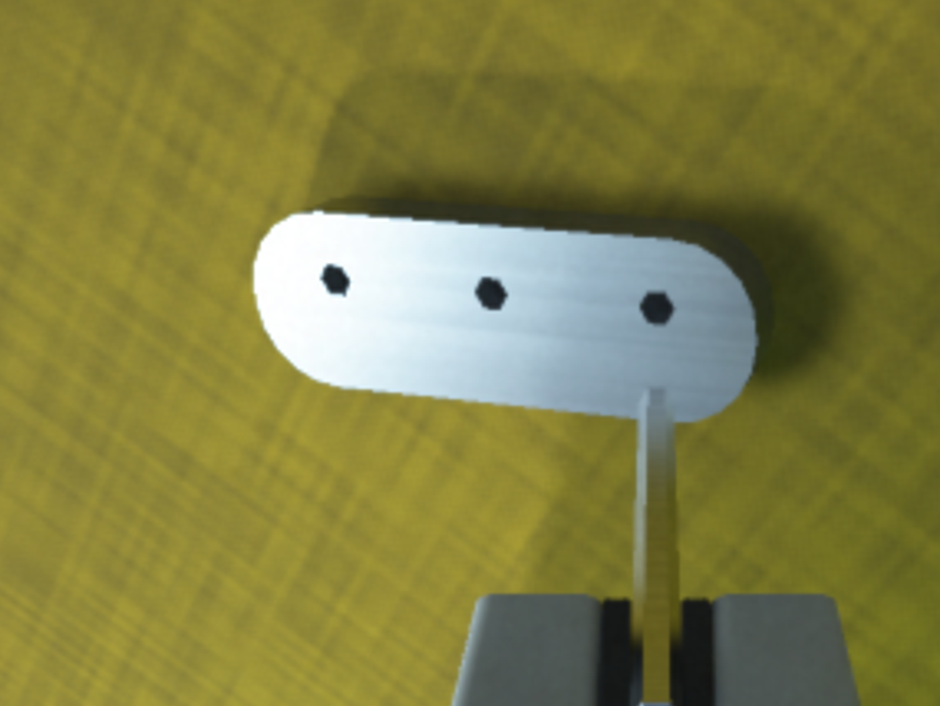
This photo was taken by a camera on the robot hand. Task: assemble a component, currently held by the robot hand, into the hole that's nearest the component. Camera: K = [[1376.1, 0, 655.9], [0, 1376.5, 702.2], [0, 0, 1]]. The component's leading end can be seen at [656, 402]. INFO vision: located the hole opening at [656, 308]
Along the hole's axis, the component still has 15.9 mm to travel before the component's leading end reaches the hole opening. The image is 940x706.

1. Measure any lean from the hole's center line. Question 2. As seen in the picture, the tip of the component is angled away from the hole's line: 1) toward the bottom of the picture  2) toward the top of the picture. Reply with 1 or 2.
1

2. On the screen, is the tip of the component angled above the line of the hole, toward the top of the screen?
No

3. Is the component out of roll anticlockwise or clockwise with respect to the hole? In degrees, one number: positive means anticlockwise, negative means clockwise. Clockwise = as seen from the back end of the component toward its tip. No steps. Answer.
0

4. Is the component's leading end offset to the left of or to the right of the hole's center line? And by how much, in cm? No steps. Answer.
Right, 0.5 cm

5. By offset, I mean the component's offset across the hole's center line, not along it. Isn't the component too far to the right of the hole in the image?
Yes

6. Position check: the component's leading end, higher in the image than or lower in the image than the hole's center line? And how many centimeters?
Lower, 0.5 cm

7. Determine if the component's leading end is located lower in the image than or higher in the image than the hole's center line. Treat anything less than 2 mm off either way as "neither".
Lower

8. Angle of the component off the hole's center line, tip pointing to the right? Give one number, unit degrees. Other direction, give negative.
-17

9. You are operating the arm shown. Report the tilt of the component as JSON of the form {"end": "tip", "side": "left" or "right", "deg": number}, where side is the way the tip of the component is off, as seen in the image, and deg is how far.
{"end": "tip", "side": "left", "deg": 17}
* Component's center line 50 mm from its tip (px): [656, 622]
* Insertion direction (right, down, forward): [0.29, -0.52, 0.80]
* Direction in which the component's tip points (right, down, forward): [0.00, -0.52, 0.86]
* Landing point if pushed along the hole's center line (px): [696, 354]
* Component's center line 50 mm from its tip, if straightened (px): [467, 626]
